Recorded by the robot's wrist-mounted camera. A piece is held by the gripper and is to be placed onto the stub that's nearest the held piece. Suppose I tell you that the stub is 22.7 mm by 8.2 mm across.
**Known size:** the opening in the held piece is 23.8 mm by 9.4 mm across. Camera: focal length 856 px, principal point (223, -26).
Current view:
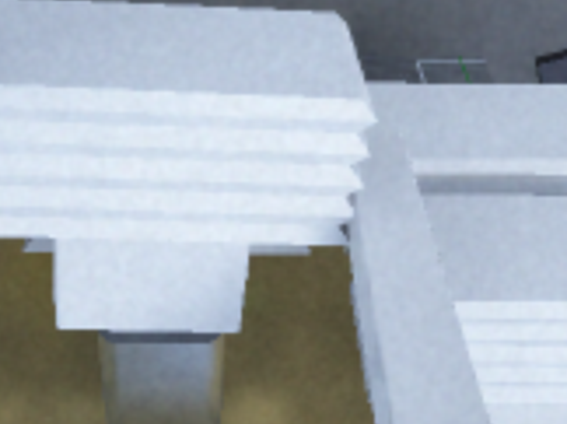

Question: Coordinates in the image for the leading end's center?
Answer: (149, 294)
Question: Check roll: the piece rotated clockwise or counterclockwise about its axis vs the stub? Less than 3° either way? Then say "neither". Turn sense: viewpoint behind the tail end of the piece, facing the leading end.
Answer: neither
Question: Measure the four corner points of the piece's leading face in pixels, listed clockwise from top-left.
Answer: (66, 257), (235, 261), (240, 334), (54, 330)
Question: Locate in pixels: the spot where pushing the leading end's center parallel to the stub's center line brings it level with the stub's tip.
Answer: (151, 338)
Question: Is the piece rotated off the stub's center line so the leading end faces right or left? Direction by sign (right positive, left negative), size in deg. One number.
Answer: -3.5
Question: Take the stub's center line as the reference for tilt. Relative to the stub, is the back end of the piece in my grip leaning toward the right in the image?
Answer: Yes
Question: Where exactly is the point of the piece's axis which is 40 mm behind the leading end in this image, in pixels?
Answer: (159, 101)
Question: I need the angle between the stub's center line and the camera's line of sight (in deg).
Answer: 36.1°
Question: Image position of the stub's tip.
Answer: (161, 323)
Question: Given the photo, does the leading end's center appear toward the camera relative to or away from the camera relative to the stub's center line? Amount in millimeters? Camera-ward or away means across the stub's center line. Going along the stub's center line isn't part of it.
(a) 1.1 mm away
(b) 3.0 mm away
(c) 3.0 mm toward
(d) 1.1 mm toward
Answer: c
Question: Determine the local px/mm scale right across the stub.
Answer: 5.6
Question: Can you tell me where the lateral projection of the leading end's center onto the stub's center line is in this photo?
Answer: (159, 278)
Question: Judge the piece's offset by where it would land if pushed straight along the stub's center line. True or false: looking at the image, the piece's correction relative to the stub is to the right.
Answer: True
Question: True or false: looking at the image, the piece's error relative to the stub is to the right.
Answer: False
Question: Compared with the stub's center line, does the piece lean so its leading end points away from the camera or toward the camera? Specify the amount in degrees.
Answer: Toward, 3.3°
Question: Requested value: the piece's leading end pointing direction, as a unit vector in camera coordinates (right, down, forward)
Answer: [-0.08, 0.88, 0.47]
